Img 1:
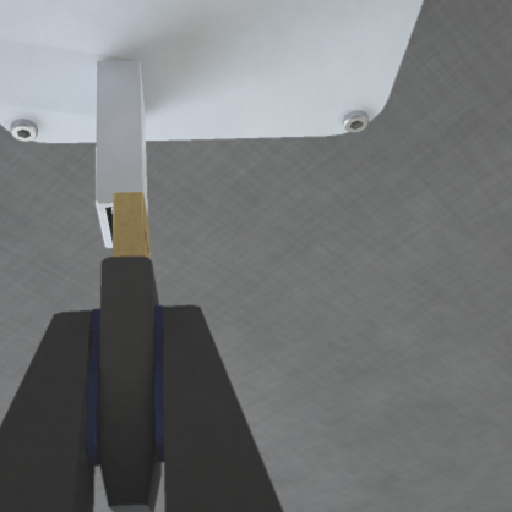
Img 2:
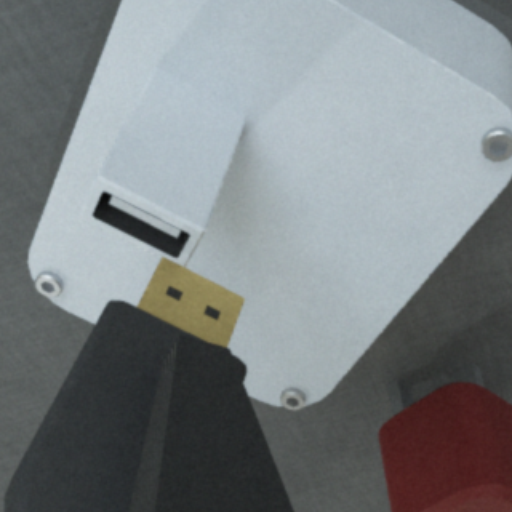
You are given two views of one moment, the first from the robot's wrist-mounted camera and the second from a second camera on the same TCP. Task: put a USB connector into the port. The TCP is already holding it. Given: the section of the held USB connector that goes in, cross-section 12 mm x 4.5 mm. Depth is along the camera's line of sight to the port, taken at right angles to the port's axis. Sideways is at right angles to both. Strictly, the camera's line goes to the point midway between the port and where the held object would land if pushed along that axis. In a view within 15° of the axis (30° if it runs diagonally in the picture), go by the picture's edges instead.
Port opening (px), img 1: x=123, y=226
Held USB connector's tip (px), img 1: x=132, y=211
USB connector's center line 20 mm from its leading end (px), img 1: x=132, y=331
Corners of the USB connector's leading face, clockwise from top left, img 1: x=112, y=191, x=143, y=190, x=149, y=229, x=122, y=230
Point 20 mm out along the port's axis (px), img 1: x=124, y=334
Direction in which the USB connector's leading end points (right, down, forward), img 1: [-0.04, -0.93, 0.35]
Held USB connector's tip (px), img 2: x=198, y=287
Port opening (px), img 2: x=141, y=225
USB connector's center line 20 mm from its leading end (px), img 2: x=153, y=391
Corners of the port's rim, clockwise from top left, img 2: x=102, y=189, x=191, y=234, x=177, y=259, x=91, y=216
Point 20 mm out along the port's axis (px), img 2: x=94, y=328
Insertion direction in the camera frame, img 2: [0.15, -0.72, 0.68]
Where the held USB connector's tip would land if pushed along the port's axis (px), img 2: x=204, y=271
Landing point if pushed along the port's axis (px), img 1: x=131, y=192
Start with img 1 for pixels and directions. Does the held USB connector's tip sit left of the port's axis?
No
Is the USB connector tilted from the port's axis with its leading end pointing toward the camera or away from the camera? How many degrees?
3 degrees toward
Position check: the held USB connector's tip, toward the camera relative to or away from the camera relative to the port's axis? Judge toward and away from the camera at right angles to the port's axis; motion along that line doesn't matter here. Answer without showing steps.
Toward
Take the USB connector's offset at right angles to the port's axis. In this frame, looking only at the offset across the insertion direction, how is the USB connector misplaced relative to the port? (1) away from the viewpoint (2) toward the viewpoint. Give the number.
2
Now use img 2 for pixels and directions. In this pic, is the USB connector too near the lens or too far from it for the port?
Too far
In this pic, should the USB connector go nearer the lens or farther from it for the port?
Nearer
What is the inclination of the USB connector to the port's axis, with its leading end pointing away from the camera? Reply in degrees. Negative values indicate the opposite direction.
1
